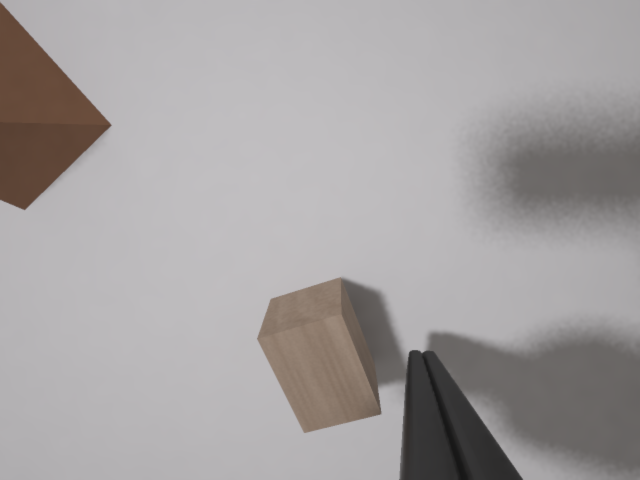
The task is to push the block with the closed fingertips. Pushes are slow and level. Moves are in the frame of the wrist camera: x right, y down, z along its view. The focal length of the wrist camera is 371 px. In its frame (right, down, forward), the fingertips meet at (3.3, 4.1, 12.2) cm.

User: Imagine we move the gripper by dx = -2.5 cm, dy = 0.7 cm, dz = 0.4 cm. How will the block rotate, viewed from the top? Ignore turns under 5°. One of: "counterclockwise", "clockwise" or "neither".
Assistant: clockwise

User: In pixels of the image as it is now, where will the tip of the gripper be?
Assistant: (342, 381)

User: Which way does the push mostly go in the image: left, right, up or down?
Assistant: left

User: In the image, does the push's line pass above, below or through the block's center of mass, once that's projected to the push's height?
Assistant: Below it

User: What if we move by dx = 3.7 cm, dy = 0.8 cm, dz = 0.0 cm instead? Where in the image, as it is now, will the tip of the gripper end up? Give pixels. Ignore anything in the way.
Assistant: (531, 387)

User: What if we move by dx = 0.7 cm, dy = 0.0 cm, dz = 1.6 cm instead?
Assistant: (428, 350)

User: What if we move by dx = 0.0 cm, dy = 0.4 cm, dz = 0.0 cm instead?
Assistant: (419, 375)

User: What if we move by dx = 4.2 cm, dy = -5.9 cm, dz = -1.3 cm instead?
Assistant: (575, 178)
